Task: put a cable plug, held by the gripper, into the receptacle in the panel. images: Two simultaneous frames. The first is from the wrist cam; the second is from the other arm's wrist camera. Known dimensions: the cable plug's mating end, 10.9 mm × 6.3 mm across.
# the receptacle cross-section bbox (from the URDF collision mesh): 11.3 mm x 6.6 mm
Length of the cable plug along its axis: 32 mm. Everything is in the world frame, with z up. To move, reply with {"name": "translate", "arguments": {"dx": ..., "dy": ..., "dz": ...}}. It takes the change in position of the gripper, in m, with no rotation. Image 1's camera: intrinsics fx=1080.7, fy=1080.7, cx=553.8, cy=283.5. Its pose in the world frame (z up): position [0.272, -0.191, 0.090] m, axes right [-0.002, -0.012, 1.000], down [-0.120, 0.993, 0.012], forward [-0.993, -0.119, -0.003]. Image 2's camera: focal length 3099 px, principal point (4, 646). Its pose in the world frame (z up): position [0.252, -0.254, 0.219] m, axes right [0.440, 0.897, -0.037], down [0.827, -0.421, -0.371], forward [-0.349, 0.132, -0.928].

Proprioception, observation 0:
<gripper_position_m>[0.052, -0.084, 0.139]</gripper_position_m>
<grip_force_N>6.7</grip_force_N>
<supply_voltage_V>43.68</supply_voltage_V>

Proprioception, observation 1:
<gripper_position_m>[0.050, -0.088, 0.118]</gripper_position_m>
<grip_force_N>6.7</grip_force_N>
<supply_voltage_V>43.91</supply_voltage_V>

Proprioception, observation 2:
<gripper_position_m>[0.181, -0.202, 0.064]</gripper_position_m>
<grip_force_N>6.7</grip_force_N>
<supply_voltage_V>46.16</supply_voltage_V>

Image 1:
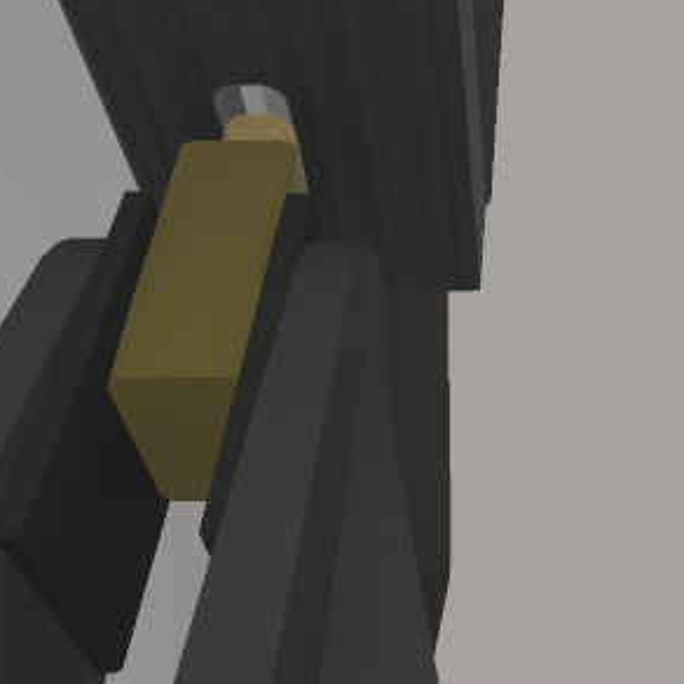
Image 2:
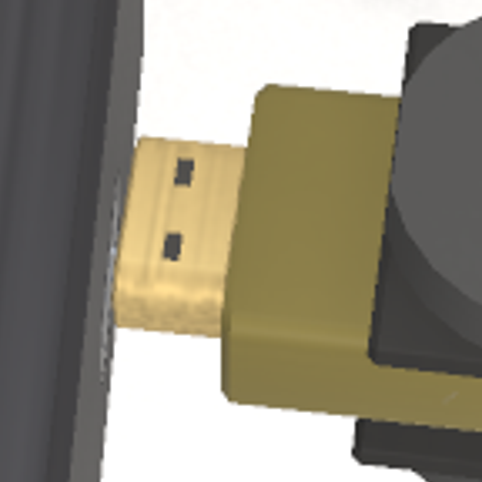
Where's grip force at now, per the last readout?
6.7 N
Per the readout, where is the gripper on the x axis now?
0.181
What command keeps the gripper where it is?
{"name": "translate", "arguments": {"dx": 0.000, "dy": 0.000, "dz": 0.000}}
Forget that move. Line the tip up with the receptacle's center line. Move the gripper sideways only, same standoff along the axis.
{"name": "translate", "arguments": {"dx": 0.002, "dy": -0.001, "dz": 0.000}}
